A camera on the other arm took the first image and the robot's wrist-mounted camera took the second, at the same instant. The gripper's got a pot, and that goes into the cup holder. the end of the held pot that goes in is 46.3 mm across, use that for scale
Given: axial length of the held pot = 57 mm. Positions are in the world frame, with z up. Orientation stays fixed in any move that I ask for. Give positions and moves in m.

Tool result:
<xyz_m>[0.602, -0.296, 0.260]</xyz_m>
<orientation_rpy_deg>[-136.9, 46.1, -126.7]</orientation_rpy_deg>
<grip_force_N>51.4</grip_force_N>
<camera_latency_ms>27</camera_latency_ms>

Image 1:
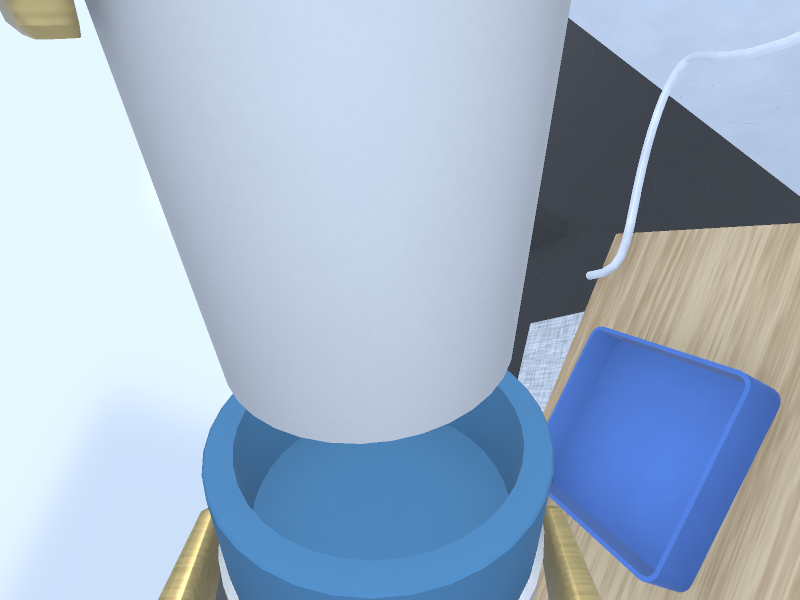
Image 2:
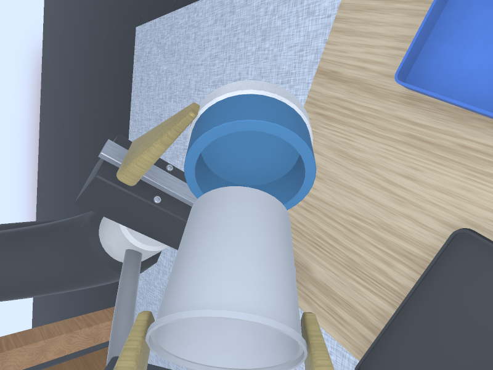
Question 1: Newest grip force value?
51.4 N
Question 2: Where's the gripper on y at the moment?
-0.296
